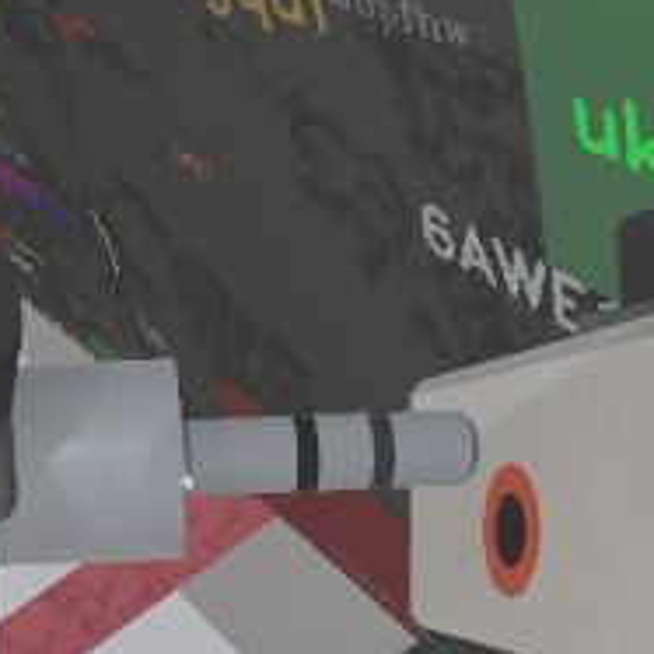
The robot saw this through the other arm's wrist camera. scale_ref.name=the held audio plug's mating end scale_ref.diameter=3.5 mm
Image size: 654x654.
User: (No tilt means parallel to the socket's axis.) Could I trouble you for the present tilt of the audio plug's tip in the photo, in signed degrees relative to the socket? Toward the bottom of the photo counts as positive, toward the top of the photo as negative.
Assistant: -2°
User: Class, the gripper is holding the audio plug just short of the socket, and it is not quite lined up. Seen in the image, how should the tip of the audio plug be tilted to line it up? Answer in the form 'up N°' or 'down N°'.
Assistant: down 2°
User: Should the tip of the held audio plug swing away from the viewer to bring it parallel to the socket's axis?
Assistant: Yes
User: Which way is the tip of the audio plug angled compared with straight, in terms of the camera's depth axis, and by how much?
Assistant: Toward the camera, 7°
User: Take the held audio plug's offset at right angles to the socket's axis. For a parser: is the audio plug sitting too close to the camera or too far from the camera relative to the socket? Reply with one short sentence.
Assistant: It is too close to the camera.
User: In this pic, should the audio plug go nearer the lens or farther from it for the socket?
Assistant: Farther
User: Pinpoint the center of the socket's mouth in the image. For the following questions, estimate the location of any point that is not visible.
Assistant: (510, 530)
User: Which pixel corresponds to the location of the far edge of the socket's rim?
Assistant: (495, 529)
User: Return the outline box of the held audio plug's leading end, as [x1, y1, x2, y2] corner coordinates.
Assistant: [464, 420, 479, 472]
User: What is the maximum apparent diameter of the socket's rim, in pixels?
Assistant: 76
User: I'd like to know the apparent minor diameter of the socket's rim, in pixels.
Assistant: 32
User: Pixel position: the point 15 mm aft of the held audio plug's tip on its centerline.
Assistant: (156, 459)
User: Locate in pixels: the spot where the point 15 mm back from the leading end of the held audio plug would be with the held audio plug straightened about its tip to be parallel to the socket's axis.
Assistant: (159, 444)
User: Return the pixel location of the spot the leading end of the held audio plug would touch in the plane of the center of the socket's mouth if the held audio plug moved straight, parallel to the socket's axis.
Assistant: (544, 448)
